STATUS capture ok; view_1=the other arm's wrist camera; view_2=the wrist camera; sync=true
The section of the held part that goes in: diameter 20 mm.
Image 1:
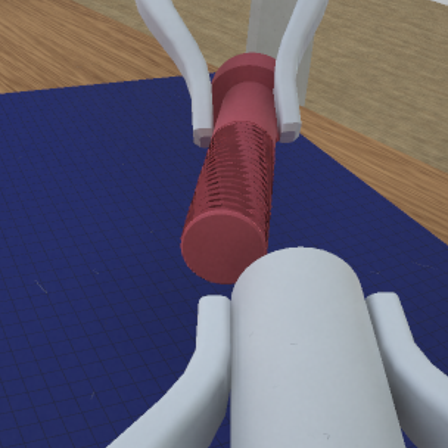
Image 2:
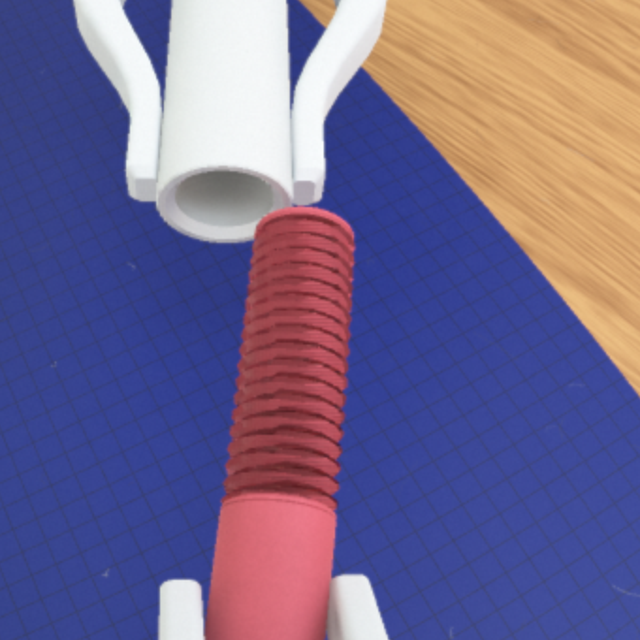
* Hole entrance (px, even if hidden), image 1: (296, 301)
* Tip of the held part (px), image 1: (223, 250)
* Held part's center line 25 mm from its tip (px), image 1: (232, 199)
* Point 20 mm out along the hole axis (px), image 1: (289, 253)
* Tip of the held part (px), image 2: (304, 233)
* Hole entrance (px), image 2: (224, 206)
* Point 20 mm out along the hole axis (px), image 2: (221, 290)
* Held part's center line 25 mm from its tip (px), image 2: (294, 348)
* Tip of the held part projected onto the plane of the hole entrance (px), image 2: (303, 188)
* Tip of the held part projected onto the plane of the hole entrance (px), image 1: (222, 276)
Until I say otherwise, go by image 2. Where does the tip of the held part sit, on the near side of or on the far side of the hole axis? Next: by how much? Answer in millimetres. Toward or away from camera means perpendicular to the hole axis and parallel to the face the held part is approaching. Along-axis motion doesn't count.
Near side, 6 mm
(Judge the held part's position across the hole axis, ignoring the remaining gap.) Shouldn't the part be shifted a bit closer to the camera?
No
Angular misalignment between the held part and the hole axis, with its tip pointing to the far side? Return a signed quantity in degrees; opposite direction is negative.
0
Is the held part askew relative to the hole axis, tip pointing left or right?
Right
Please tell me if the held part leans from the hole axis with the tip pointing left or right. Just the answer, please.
Right
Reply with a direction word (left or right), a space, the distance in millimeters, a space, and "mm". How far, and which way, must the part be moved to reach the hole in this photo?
left 16 mm
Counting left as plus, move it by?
16 mm
